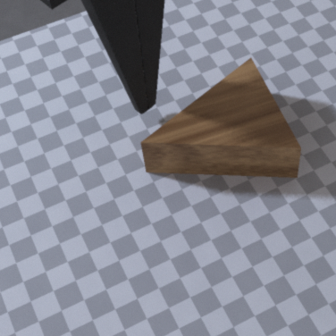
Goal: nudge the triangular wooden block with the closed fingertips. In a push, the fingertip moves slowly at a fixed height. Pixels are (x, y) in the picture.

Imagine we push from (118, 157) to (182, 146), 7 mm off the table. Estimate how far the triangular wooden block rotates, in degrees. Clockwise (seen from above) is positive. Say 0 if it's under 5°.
-10
